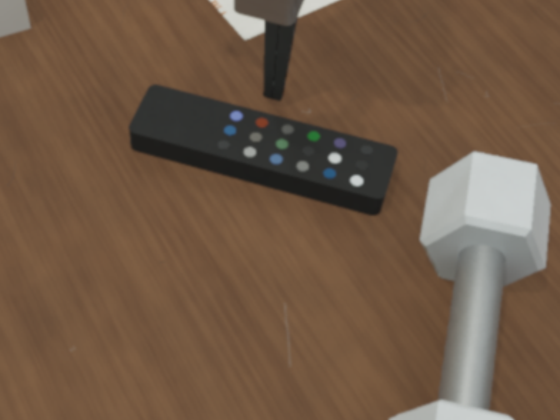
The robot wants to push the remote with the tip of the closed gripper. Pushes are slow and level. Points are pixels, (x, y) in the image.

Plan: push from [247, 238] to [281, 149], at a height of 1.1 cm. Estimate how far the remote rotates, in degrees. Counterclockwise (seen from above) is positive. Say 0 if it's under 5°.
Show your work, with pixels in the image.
In the image, it goes mostly up.
The center of mass is at [261, 148].
The push's line passes right of the center of mass.
Pushing up, right of the center of mass, turns it counterclockwise.
Answer: 13
